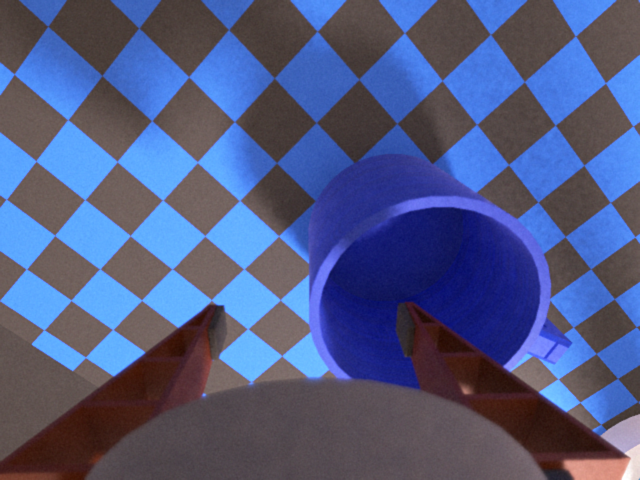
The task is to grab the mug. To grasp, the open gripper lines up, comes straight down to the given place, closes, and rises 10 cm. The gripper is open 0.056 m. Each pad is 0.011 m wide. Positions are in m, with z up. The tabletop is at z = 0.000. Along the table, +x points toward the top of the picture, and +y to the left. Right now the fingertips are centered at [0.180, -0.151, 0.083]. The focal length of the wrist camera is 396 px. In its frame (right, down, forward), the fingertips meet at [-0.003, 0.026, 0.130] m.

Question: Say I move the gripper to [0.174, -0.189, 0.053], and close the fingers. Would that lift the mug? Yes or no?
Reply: No

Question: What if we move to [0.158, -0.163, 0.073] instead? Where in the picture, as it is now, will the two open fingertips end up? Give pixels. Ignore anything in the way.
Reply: [268, 353] and [418, 350]

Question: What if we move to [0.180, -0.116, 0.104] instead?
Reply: [79, 365] and [284, 361]

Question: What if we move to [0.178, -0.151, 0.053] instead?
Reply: [240, 280] and [380, 278]
